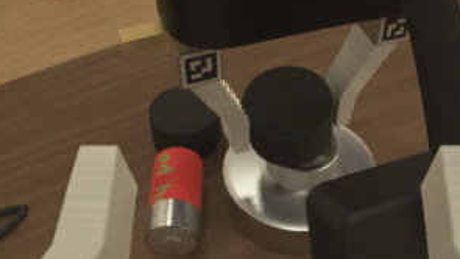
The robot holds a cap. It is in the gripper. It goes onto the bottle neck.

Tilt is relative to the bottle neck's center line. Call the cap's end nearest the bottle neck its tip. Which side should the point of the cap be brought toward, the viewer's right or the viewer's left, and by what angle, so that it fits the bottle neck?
The viewer's left, 6°

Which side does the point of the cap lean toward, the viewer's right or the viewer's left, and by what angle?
The viewer's right, 6°

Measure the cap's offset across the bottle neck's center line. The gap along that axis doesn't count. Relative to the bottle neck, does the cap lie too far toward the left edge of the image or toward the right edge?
It lies too far toward the left edge.

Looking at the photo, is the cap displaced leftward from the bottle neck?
Yes

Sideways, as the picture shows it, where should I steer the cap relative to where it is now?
Further right

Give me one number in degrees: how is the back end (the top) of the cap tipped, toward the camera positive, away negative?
+13°

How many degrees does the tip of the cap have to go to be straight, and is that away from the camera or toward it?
13°, toward the camera
